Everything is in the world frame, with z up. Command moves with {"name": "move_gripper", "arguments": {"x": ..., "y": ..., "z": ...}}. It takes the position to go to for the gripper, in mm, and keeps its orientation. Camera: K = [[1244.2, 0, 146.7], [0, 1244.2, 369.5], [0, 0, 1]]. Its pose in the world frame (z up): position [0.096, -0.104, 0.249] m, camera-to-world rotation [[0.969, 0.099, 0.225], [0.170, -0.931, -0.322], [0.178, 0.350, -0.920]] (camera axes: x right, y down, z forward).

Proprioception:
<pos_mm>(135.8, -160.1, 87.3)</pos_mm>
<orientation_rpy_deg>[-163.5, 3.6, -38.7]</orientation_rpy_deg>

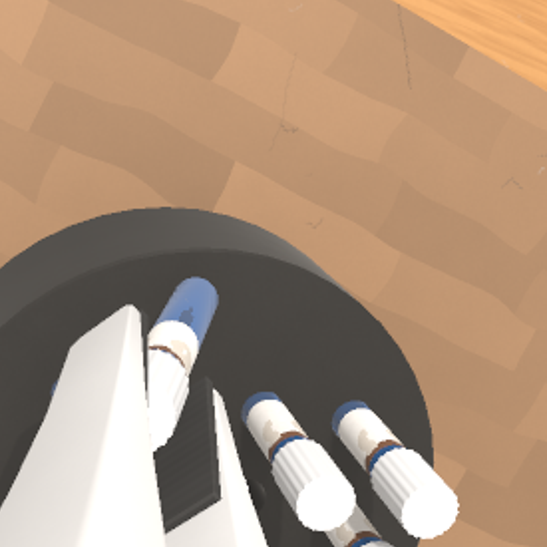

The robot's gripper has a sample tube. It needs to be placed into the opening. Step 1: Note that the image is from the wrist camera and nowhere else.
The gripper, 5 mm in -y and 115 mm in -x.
{"name": "move_gripper", "arguments": {"x": 20.8, "y": -165.1, "z": 87.3}}
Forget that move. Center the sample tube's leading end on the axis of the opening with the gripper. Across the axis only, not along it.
{"name": "move_gripper", "arguments": {"x": 154.0, "y": -200.8, "z": 87.3}}
